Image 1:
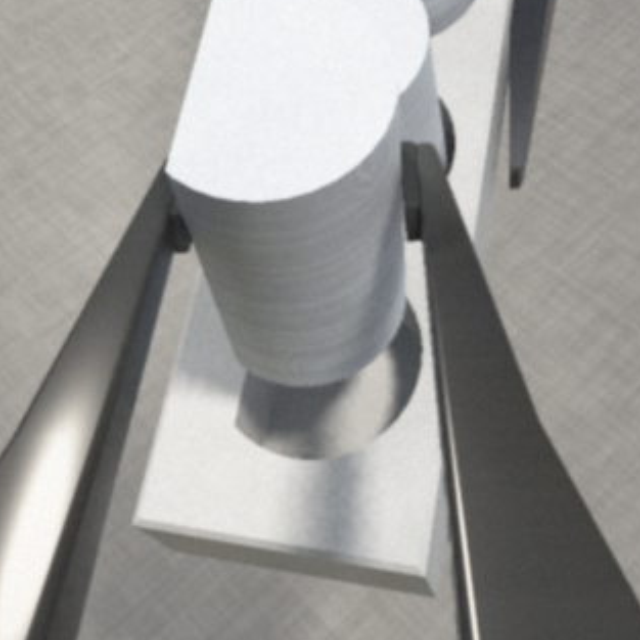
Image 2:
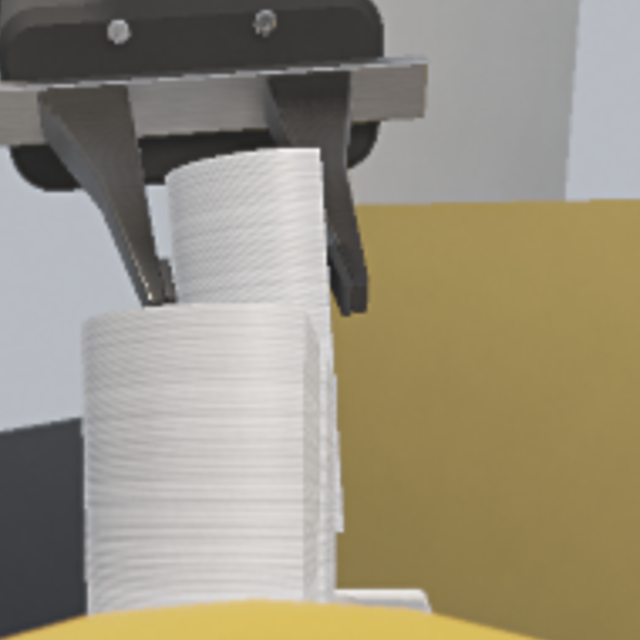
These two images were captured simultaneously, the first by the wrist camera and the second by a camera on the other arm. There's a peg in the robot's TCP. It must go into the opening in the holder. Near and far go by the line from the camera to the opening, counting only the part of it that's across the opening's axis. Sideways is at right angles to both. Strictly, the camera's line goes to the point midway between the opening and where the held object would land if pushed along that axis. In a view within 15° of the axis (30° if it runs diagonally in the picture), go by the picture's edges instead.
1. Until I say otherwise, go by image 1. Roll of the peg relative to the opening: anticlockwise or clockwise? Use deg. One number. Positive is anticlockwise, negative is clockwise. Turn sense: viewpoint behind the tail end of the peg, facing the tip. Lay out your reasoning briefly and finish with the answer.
Across its tip, its midline runs from x=232, y=284 to x=384, y=301
Matched to the opening, that would run from x=233, y=281 to x=383, y=304
So it's rolled about 2° anticlockwise
So: 2
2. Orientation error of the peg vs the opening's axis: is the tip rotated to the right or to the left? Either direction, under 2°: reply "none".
Left
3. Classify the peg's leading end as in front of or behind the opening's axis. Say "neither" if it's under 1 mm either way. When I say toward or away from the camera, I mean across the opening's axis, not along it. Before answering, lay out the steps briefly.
Image 1: tip at x=307, y=292, opening at x=316, y=352
Image 2: tip at x=289, y=528, opening at x=290, y=601
Let g be the gap along the axis, d the offset away from image 1's camera, and s the offset to the right in image 1
s ≈ 3.2 mm
In image 1 it looks 9.3 mm out along the axis: 0.36 g + 0.93 d - 0.02 s = 9.3
In image 2 it looks 12.8 mm out along the axis: 1.0 g - 0.06 d - 0.04 s = 12.8
Solving: g = 13.2 mm, d = 4.9 mm
So: Behind
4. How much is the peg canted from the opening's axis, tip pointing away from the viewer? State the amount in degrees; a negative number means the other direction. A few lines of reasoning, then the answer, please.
Tip at x=307, y=292
50 mm back along its center line: x=272, y=125
If it were straight, that would be at x=240, y=149
The difference has a component of 8.7 px away from the viewer
At about 6.61 px/mm, that's 8.7 / 6.61 = 1.3 mm
Its tail end leans asin(1.3 / 50) = 1° that way, so its tip points toward the viewer
So: -1
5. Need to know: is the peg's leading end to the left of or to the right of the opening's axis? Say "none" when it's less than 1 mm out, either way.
Right
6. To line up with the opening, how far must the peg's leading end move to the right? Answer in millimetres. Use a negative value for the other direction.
-3.2
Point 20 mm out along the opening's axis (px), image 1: x=295, y=311
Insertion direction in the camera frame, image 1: [0.15, 0.47, 0.87]
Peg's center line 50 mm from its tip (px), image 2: x=268, y=227
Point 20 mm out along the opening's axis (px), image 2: x=290, y=489
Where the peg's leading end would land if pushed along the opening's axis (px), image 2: x=289, y=603
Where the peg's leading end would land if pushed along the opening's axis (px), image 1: x=320, y=320
